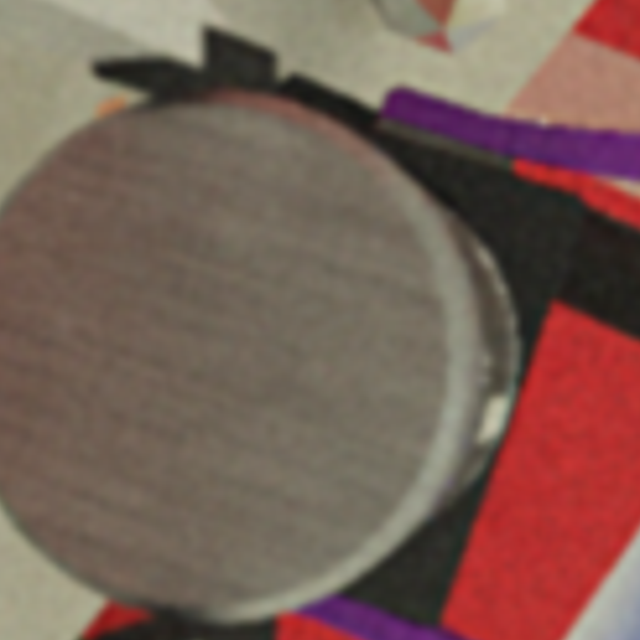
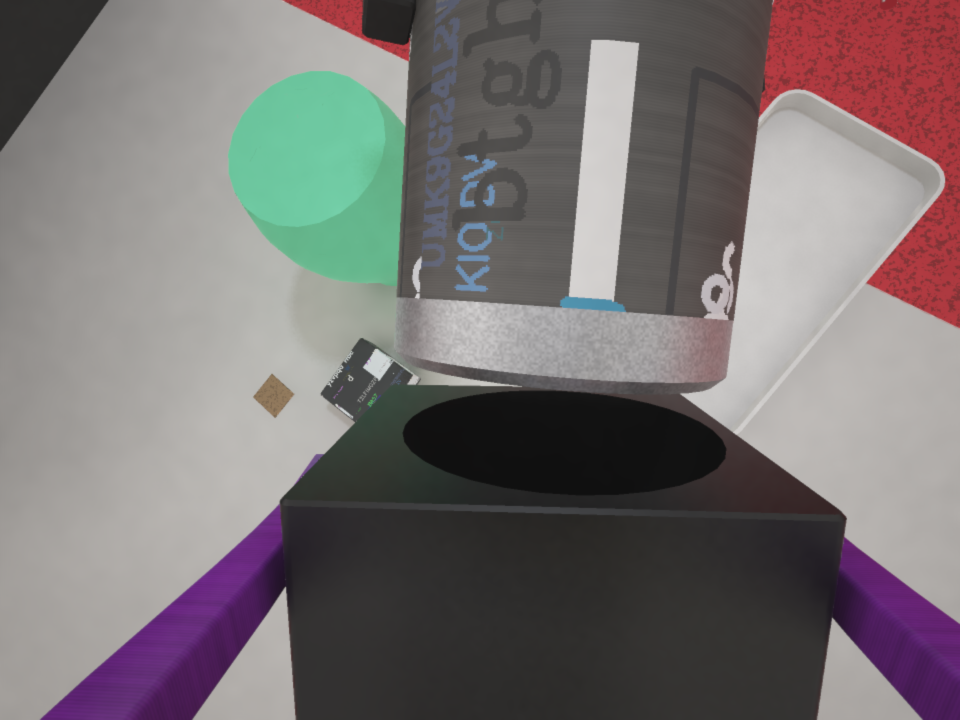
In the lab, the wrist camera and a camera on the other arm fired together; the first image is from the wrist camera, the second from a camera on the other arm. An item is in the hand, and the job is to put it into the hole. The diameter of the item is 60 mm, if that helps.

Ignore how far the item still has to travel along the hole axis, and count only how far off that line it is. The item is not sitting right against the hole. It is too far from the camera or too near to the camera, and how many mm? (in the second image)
Too near to the camera, by 4.9 mm.
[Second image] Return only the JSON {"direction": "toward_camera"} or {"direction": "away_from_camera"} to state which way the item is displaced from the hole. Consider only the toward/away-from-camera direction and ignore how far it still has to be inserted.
{"direction": "toward_camera"}
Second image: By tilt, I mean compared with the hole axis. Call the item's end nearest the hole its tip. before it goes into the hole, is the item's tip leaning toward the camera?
yes
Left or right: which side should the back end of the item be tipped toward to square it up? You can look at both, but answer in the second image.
Left
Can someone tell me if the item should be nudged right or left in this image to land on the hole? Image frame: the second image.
It should be nudged right.
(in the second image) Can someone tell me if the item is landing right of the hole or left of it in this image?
It's landing left of it.
